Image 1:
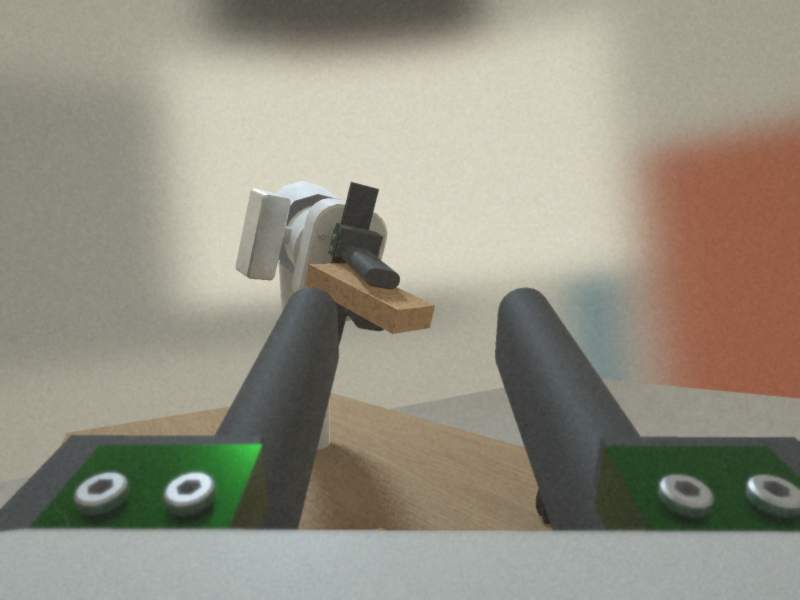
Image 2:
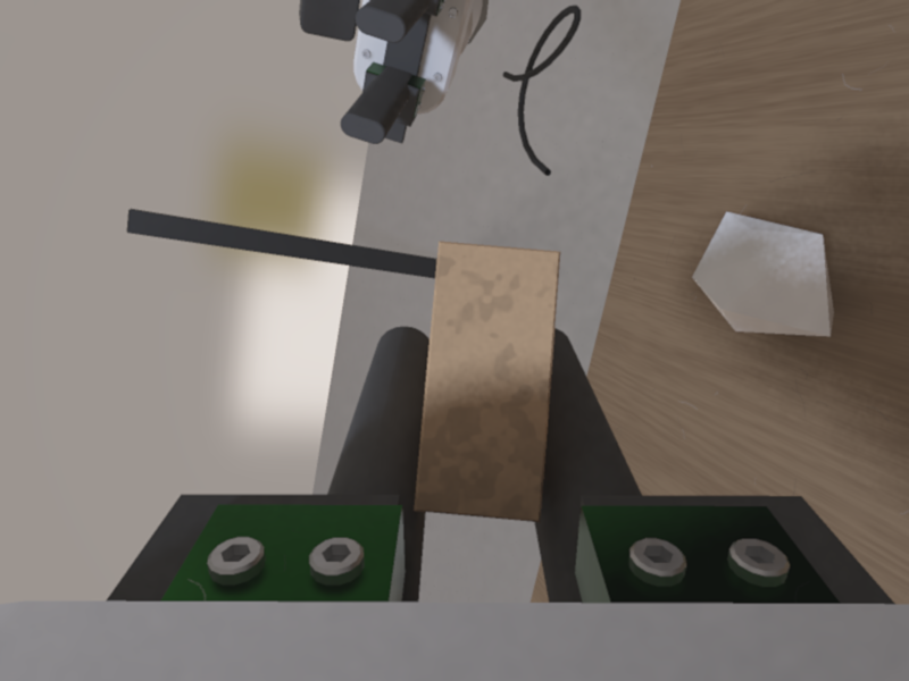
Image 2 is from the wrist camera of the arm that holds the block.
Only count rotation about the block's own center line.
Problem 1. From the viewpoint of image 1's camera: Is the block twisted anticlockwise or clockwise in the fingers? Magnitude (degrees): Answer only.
anticlockwise, 5°

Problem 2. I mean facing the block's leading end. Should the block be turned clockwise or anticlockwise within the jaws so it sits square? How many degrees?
clockwise, 5°
